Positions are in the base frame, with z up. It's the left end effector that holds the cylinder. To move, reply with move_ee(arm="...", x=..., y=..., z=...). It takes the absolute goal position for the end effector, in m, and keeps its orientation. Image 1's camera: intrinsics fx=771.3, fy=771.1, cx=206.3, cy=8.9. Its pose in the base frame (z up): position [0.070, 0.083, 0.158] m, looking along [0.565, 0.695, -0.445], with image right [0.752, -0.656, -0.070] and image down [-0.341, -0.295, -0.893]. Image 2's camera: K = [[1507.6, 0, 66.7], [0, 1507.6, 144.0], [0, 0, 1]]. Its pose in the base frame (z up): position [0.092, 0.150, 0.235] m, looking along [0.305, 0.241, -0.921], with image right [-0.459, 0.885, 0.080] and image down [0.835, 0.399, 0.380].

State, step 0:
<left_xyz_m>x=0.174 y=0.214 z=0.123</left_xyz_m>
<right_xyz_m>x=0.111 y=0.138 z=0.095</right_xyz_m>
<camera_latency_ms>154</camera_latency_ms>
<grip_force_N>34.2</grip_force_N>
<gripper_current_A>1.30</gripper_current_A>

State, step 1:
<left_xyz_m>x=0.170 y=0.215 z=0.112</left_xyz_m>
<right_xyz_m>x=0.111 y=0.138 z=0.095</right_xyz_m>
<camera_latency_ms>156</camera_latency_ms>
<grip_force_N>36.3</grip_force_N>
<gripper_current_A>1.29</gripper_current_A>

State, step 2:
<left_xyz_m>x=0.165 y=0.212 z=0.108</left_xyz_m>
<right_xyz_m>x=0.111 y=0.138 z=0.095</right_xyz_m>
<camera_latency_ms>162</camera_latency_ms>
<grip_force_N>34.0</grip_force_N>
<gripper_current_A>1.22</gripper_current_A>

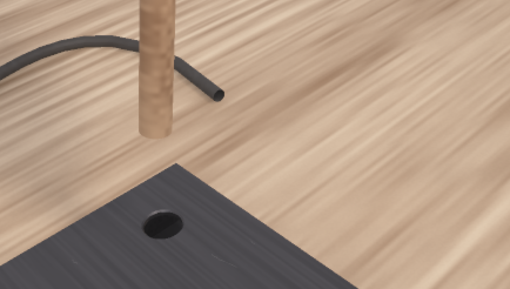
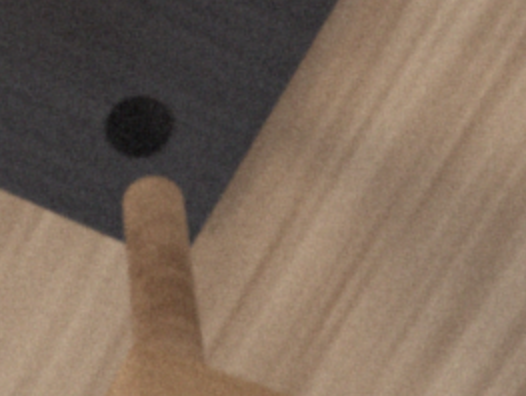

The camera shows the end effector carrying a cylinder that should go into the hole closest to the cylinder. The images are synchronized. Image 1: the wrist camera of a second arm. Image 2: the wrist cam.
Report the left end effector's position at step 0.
x=0.174 y=0.214 z=0.123
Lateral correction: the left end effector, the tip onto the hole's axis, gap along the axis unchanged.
move_ee(arm="left", x=0.166, y=0.215, z=0.108)
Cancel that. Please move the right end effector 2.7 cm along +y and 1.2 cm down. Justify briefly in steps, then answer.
Now at x=0.111 y=0.138 z=0.095
Move by x=0.000 y=0.027 z=-0.012
x: 0.111 + 0.000 = 0.111
y: 0.138 + 0.027 = 0.165
z: 0.095 - 0.012 = 0.083
Answer: move_ee(arm="right", x=0.111, y=0.165, z=0.083)
